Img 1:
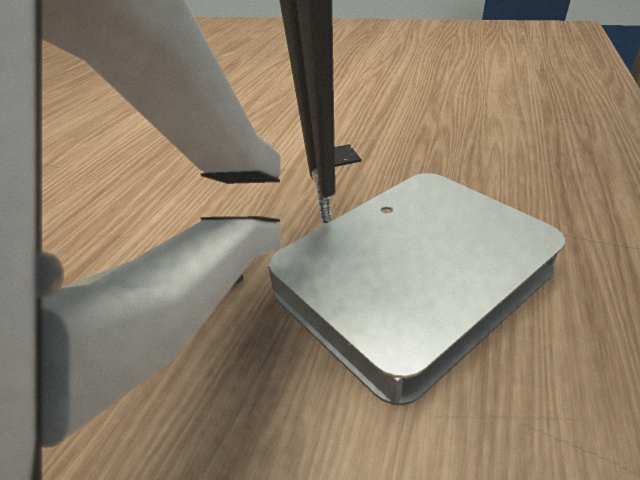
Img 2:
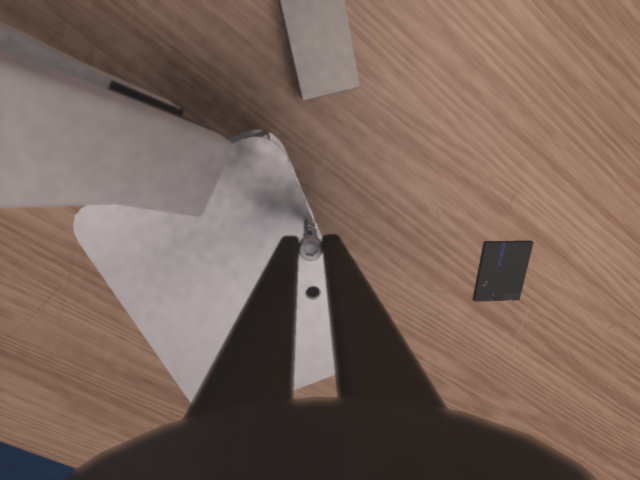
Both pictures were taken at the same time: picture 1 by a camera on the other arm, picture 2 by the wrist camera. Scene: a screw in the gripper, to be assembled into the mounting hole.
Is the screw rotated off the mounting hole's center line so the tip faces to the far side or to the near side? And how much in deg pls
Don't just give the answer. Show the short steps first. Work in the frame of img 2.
If it were straight, the screw would be seen about 21° from end-on
It's seen about 17° from end-on
Its rear end leans 21 - 17 = 4° to the near side, so its tip points to the far side
=> 4 deg to the far side
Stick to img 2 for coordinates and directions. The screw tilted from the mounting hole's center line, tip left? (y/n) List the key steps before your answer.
Tip at [309, 223]
20 mm back along its center line: [310, 241]
If it were straight, that would be at [314, 244]
The difference has a component of 3.8 px left
At about 2.94 px/mm, that's 3.8 / 2.94 = 1.3 mm
Its rear end leans asin(1.3 / 20) = 4° that way, so its tip points right
=> no
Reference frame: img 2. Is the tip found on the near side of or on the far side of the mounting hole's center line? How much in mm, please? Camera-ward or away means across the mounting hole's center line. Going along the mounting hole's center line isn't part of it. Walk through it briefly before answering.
Img 2: tip at [309, 223], mounting hole at [313, 292]
Img 1: tip at [326, 220], mounting hole at [386, 209]
Let g be the gap along the axis, d the offset away from img 2's camera, and s the offset to the right in img 2
s ≈ 4.5 mm
In img 2 it looks -26.3 mm out along the axis: 0.51 g + 0.86 d - 0.02 s = -26.3
In img 1 it looks -6.2 mm out along the axis: 0.82 g + 0.35 d + 0.46 s = -6.2
Solving: g = 3.9 mm, d = -32.8 mm
=> 32.8 mm to the near side
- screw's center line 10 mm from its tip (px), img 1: [324, 204]
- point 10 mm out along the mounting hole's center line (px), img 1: [387, 192]
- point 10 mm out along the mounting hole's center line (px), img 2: [315, 305]
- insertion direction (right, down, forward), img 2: [-0.11, -0.39, 0.92]
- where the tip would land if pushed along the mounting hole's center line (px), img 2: [309, 220]
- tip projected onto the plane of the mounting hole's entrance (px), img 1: [326, 226]
